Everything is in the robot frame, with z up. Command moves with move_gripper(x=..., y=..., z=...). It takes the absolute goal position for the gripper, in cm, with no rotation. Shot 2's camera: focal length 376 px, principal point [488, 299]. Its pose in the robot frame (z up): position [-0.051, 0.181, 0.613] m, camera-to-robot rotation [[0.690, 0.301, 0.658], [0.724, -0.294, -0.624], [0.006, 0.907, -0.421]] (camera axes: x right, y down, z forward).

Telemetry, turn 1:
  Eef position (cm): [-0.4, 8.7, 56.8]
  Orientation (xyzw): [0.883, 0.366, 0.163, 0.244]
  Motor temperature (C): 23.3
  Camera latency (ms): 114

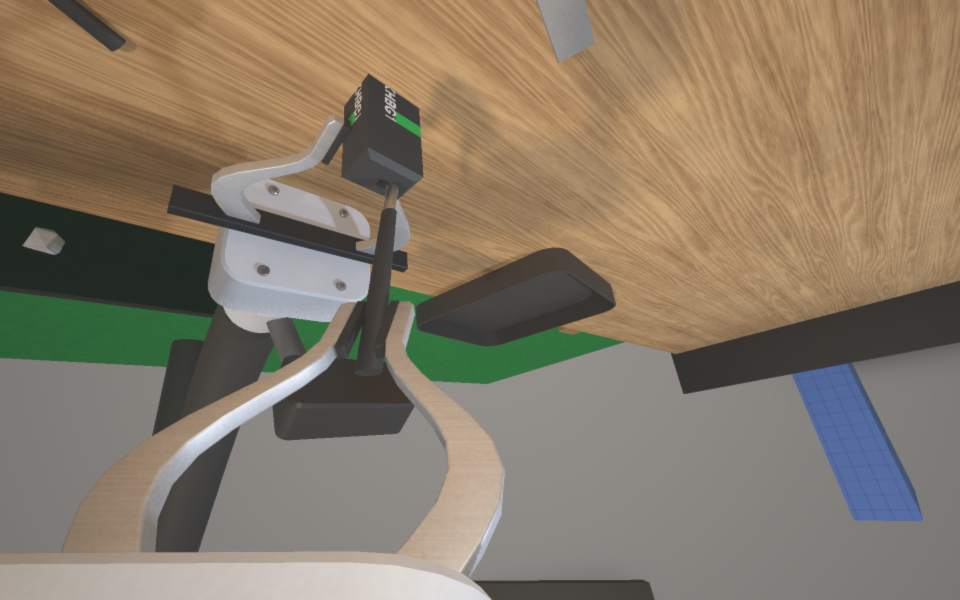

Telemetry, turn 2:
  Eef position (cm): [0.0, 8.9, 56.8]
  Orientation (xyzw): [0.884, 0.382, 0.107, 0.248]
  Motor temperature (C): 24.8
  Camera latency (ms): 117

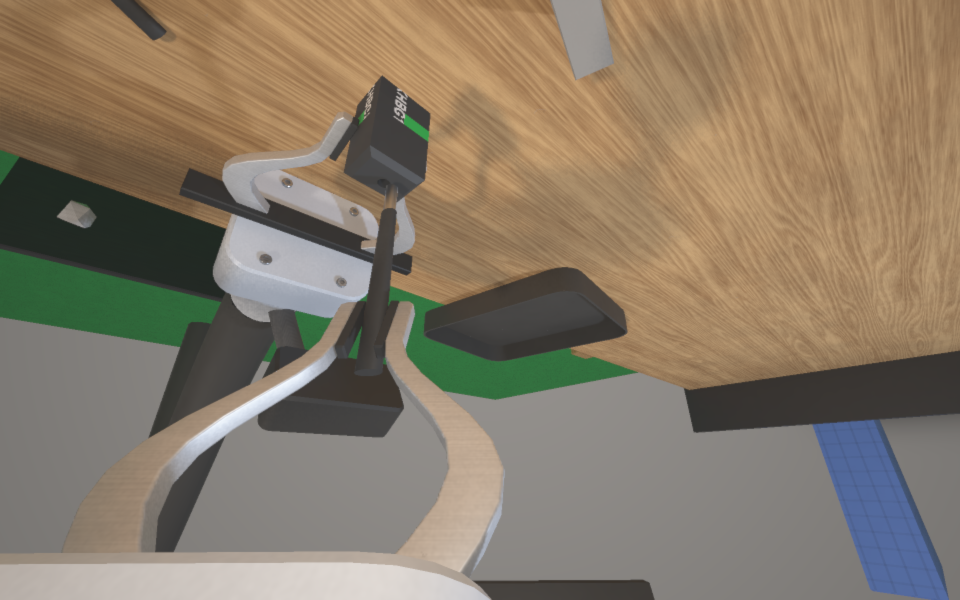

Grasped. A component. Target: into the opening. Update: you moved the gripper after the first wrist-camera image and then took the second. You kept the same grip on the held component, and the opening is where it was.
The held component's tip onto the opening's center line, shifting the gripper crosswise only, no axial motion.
move_gripper(x=-0.2, y=8.6, z=56.8)
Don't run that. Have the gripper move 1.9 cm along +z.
move_gripper(x=0.0, y=8.9, z=58.7)
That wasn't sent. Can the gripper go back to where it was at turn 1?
move_gripper(x=-0.4, y=8.7, z=56.8)
